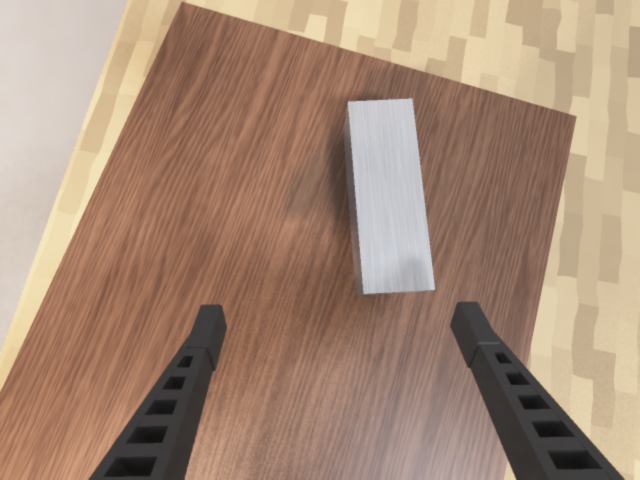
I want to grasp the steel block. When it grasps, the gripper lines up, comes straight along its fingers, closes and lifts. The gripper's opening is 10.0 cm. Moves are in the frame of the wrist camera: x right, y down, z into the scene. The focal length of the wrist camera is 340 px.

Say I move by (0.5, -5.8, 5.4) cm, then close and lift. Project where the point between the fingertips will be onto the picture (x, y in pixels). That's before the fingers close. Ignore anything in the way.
(342, 197)

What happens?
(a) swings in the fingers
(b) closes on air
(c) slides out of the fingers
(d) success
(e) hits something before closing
d
